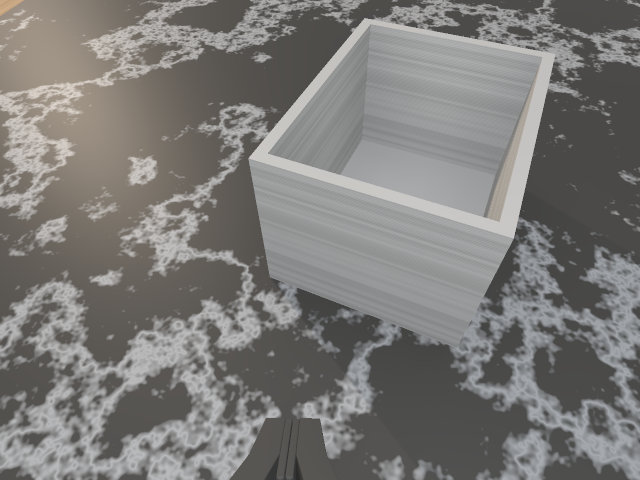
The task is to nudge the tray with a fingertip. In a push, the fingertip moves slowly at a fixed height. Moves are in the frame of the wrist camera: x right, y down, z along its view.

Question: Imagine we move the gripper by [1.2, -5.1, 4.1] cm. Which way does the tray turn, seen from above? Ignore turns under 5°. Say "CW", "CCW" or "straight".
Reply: CW
